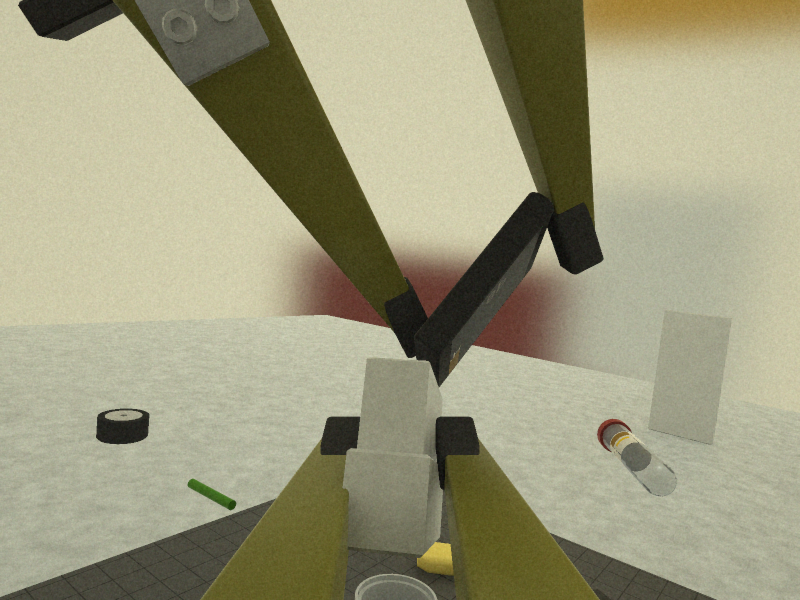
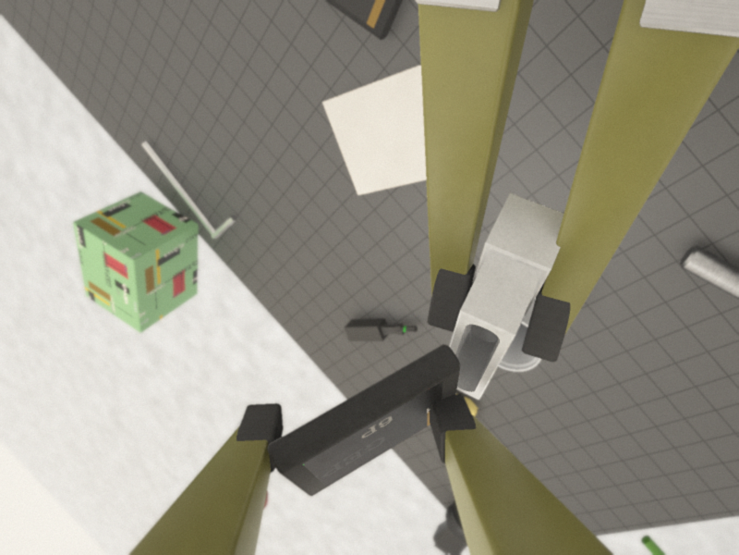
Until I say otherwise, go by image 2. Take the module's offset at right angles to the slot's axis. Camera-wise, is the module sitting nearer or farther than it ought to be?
farther

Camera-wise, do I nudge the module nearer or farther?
nearer

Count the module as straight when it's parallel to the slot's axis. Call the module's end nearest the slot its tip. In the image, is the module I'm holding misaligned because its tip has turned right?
Yes

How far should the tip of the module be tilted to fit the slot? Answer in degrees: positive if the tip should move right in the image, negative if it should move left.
-33°

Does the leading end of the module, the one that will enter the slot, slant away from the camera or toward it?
toward

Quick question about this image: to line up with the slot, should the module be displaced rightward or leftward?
It should be displaced rightward.

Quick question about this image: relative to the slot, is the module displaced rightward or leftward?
It's displaced leftward.

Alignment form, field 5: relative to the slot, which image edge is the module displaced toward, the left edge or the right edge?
Left edge
